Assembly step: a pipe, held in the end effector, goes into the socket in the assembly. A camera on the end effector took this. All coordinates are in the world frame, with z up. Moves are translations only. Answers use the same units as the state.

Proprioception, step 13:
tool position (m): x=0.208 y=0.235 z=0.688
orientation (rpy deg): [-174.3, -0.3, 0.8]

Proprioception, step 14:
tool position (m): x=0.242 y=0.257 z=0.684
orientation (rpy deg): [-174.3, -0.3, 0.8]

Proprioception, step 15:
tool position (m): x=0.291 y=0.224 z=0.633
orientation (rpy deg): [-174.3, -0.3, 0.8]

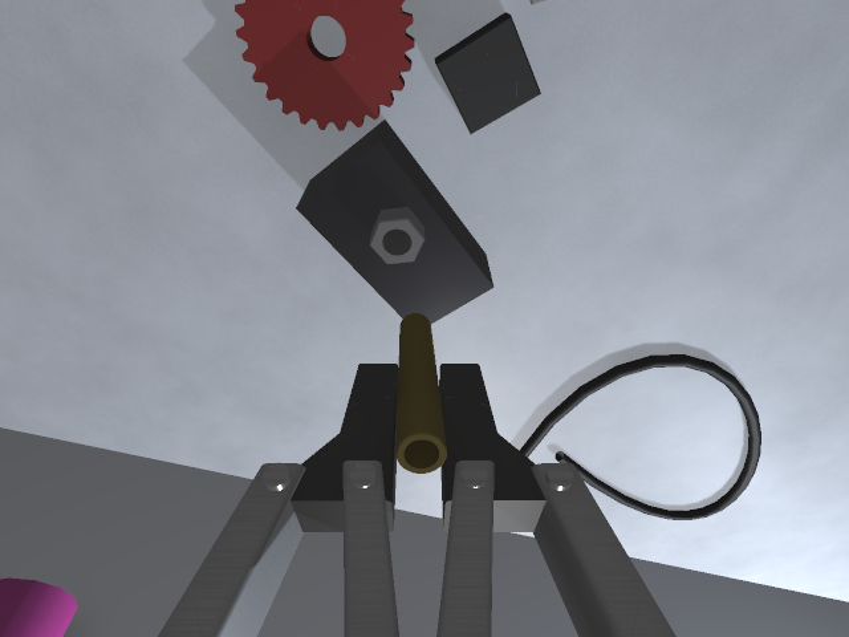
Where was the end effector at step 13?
x=0.208 y=0.235 z=0.688

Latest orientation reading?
[-174.3, -0.3, 0.8]

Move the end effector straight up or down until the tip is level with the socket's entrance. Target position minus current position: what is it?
x=0.000 y=0.000 z=-0.032

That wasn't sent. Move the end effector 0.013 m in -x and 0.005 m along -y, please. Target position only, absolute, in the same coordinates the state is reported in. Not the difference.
x=0.278 y=0.219 z=0.633
